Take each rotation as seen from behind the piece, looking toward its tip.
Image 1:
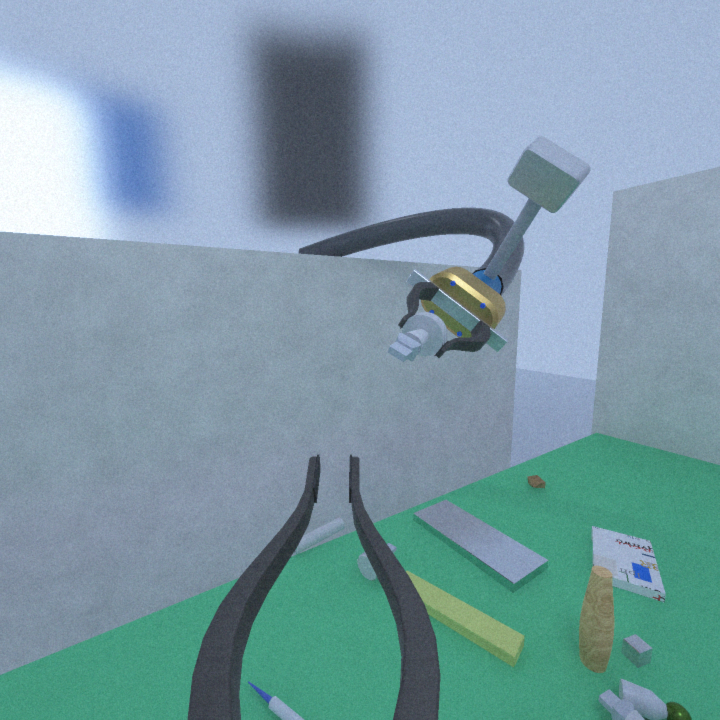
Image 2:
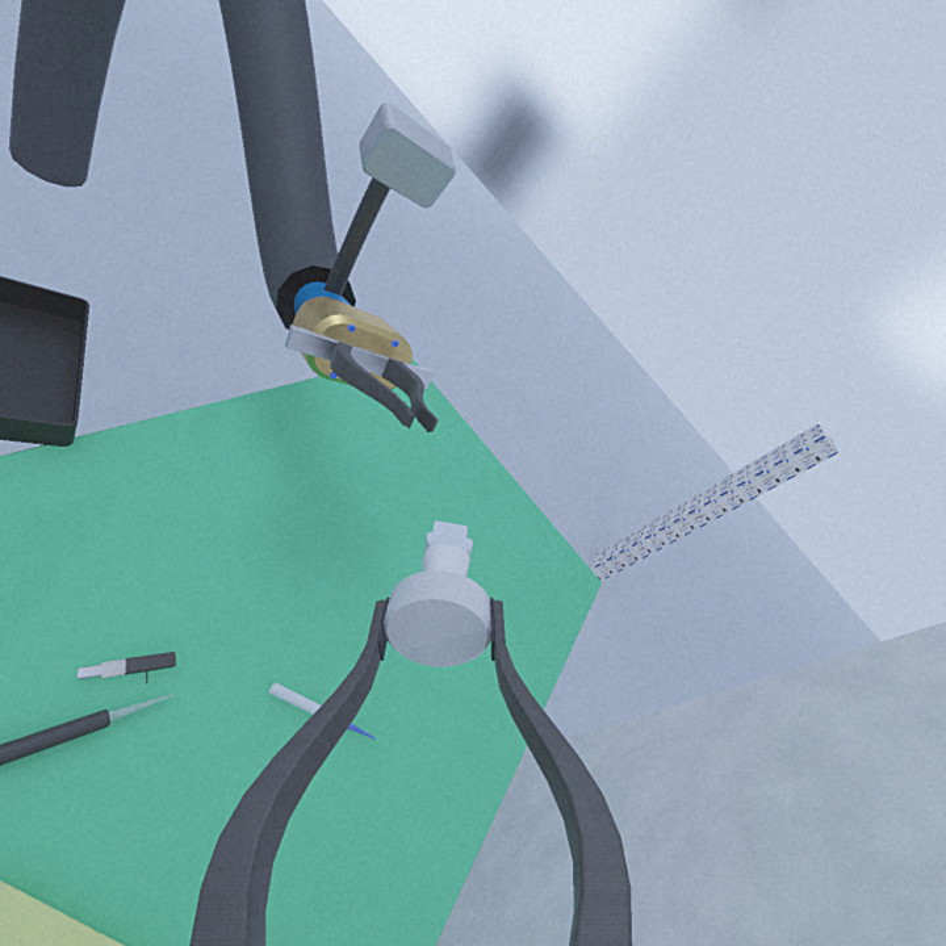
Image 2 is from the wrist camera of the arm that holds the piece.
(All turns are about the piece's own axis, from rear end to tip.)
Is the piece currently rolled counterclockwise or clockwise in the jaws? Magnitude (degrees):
clockwise, 11°

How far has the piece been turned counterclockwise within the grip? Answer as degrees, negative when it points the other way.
-11
